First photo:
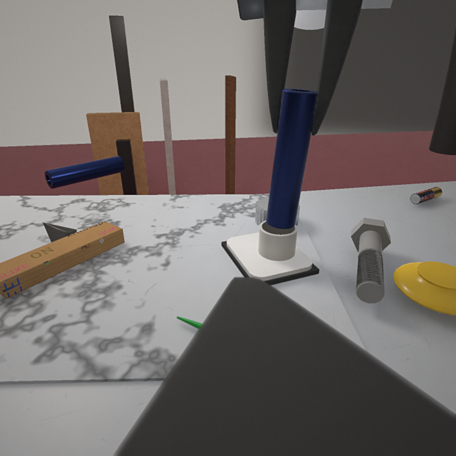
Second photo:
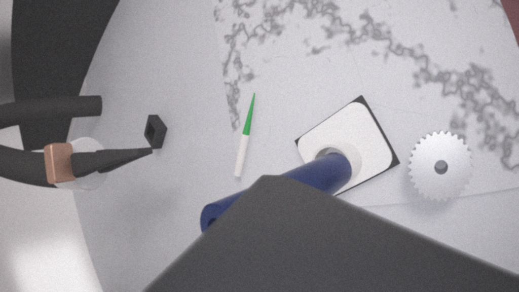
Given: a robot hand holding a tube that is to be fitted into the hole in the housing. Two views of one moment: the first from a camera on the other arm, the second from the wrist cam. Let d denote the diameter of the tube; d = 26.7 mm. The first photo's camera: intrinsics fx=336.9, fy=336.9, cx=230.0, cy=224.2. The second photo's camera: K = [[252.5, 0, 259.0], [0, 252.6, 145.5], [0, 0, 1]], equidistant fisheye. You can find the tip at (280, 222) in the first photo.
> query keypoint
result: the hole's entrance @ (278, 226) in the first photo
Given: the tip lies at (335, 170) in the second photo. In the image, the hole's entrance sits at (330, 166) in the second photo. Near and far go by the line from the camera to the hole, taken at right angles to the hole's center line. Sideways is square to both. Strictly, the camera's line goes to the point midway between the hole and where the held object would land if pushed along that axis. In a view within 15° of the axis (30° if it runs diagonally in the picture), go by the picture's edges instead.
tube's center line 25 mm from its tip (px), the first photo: (284, 196)
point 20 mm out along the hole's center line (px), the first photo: (279, 206)
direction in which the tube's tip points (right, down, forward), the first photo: [-0.07, 0.88, 0.46]
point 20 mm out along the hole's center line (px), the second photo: (319, 171)
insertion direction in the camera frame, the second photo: [0.63, -0.09, 0.77]
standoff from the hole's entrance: 3 mm
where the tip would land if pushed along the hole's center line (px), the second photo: (336, 169)
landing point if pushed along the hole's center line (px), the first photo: (280, 224)

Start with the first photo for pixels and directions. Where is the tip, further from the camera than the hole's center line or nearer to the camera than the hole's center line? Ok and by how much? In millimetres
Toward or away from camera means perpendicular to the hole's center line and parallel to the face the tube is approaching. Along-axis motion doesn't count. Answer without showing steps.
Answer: 5 mm further

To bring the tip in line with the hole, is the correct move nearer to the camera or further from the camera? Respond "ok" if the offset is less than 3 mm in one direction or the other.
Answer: nearer

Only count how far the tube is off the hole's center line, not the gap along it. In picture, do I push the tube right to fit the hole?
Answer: No

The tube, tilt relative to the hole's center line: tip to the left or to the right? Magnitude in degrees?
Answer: 3.7° left

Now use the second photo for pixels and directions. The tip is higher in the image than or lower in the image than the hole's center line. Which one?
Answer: lower
